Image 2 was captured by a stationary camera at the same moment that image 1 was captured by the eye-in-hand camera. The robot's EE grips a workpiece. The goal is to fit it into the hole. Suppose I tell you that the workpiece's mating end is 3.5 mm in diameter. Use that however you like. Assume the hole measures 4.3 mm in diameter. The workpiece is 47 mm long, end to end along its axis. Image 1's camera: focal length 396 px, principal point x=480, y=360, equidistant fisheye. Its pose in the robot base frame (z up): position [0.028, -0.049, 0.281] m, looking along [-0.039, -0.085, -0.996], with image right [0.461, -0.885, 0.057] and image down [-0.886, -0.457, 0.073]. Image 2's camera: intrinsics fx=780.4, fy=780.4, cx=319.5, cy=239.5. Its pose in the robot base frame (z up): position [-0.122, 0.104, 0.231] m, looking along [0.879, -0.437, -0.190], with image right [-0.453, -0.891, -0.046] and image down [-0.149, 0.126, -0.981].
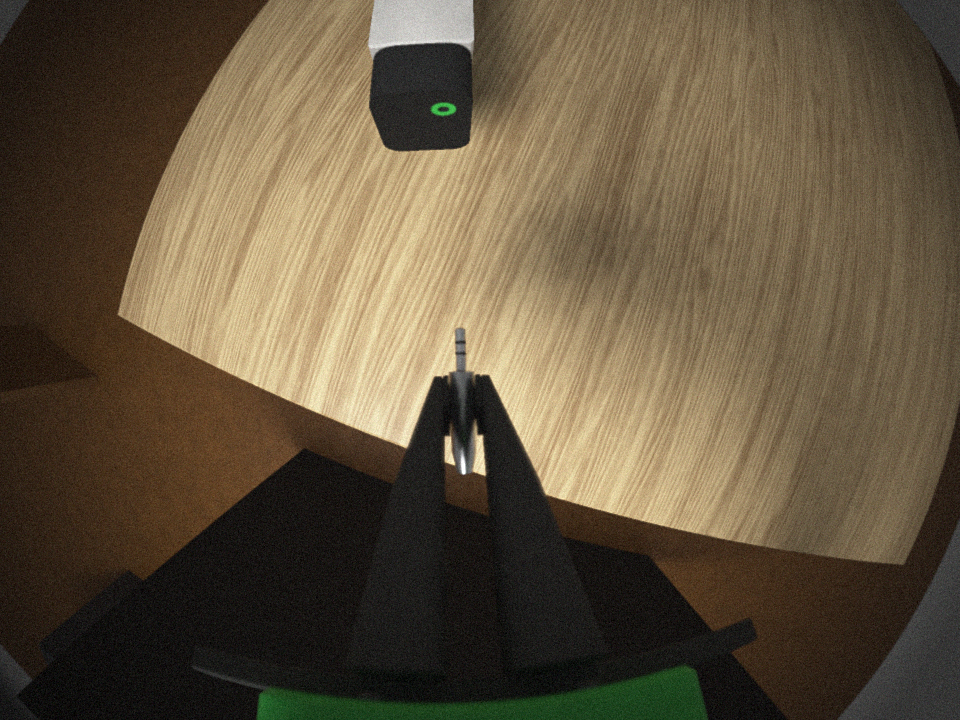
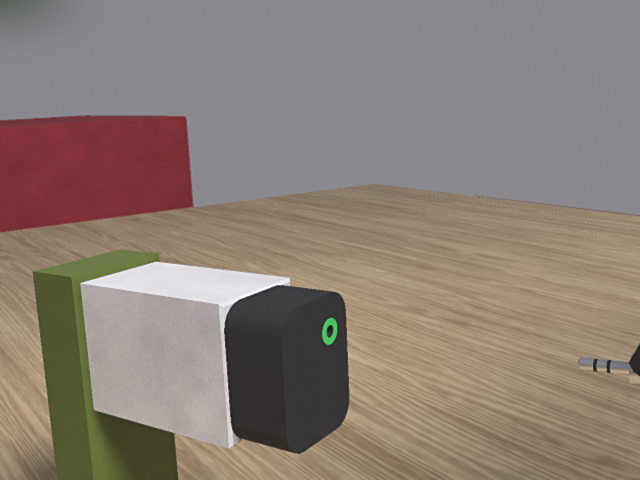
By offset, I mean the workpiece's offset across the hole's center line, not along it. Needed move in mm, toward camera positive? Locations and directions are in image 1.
-0.7 mm
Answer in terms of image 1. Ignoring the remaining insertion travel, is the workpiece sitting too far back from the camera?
No.
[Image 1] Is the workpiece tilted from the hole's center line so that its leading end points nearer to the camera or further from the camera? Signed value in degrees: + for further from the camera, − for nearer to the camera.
3
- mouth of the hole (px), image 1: x=443, y=109
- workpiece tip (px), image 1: x=459, y=327
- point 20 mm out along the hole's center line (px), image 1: x=443, y=156
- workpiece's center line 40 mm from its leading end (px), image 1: x=464, y=450
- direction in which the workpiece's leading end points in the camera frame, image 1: [-0.03, -1.00, -0.02]
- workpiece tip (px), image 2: x=579, y=363
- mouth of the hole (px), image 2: x=329, y=331
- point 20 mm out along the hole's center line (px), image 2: x=383, y=339
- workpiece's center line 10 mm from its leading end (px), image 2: x=616, y=367
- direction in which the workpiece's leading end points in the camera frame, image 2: [-0.82, -0.01, 0.57]
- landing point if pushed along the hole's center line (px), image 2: x=337, y=325
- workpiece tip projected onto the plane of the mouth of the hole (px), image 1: x=455, y=108
